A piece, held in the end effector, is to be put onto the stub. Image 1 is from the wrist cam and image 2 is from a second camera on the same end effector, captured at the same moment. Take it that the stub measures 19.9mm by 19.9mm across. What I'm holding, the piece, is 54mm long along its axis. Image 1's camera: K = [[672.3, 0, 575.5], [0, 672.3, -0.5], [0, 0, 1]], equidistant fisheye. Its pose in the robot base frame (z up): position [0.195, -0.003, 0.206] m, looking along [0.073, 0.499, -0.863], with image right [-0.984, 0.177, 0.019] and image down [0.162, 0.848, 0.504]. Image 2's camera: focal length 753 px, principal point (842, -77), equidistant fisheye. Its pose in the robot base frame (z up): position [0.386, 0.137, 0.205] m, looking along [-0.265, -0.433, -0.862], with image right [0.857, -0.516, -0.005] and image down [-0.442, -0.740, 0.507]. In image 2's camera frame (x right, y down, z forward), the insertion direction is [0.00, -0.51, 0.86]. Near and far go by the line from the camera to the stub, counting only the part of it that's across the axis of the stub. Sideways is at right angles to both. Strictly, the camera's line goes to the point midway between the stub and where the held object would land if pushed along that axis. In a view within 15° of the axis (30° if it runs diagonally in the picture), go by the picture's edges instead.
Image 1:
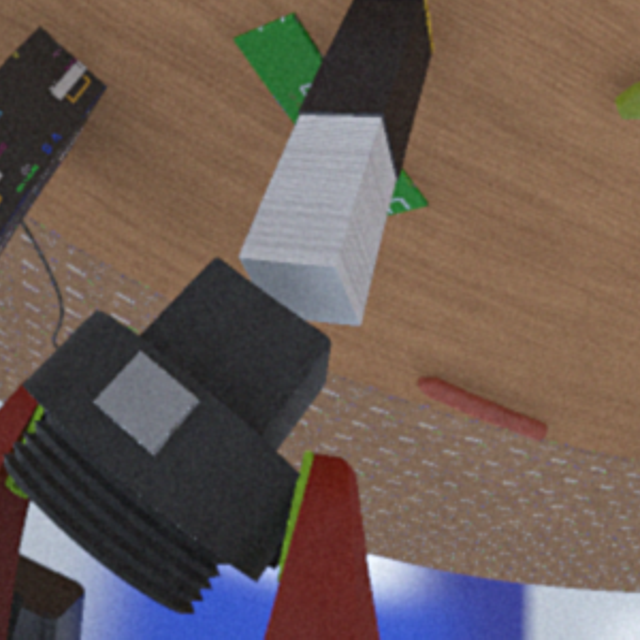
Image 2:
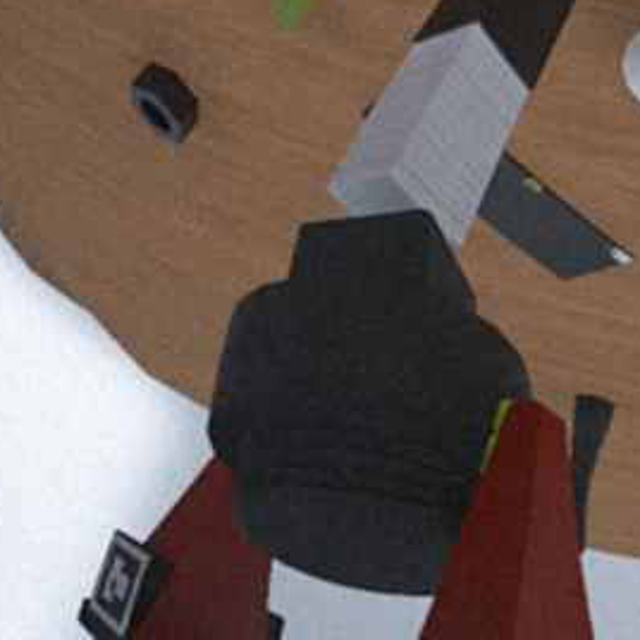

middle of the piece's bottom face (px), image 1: (271, 325)
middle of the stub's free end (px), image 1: (300, 293)
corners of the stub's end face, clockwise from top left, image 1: (238, 257), (335, 266), (360, 325), (271, 316)
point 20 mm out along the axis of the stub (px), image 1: (275, 381)
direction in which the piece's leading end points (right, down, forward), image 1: [0.34, -0.43, 0.84]
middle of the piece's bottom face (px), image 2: (389, 265)
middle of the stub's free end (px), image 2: (391, 218)
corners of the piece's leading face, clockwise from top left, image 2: (295, 222), (430, 205), (479, 301), (356, 315)
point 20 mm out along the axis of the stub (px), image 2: (349, 307)
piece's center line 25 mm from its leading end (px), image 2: (378, 384)
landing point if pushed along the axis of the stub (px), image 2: (408, 224)
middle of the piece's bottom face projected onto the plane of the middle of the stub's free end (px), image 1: (284, 285)
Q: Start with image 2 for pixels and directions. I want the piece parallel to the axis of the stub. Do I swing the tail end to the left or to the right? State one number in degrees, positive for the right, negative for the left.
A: -13
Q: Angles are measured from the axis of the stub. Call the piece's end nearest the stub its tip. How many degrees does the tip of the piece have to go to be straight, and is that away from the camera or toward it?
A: 17°, toward the camera
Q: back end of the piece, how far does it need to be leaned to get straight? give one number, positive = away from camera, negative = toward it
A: +17°
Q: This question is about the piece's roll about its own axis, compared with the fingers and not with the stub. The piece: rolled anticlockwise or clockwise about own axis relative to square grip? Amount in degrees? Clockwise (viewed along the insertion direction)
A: 21° clockwise
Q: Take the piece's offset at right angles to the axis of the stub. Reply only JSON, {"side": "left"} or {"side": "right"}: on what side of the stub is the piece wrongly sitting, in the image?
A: {"side": "right"}
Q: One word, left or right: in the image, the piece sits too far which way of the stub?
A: right
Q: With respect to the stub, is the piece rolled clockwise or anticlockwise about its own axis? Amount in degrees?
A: 21° clockwise
